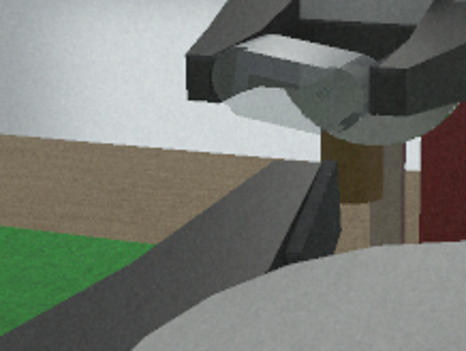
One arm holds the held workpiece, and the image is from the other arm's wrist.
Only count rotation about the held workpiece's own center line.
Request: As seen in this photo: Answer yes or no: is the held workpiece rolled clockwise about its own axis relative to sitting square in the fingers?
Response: Yes
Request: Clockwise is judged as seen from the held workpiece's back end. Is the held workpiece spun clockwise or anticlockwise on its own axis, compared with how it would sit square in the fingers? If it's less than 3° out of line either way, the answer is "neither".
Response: Anticlockwise
